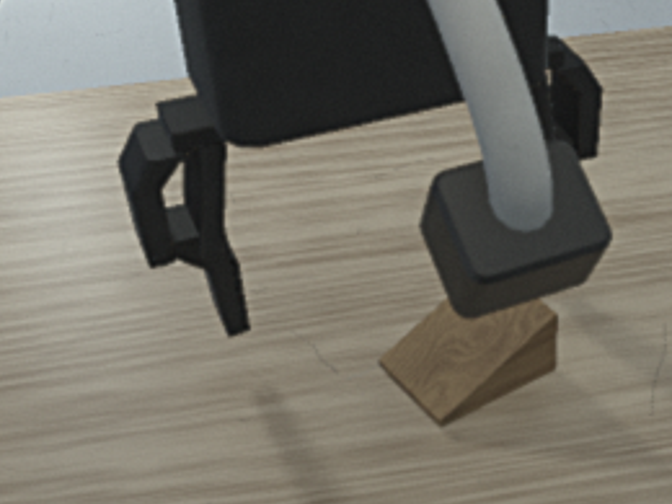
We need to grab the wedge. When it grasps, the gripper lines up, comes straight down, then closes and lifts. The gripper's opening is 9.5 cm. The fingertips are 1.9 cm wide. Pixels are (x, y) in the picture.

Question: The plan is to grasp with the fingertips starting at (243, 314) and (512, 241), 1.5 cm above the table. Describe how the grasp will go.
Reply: The fingers miss it, and close on air.
